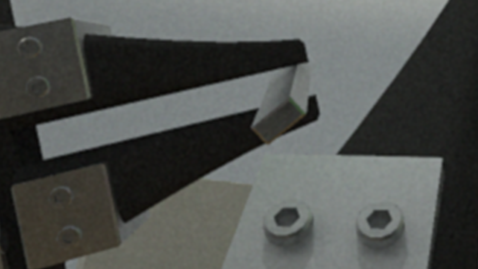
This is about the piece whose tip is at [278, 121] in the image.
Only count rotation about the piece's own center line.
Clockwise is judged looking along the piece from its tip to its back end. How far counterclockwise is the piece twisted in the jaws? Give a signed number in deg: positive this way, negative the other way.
27.3
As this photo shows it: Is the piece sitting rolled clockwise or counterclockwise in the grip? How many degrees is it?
Counterclockwise, 27.3°
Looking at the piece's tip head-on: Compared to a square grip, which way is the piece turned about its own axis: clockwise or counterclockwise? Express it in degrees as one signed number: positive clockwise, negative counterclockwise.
-27.3
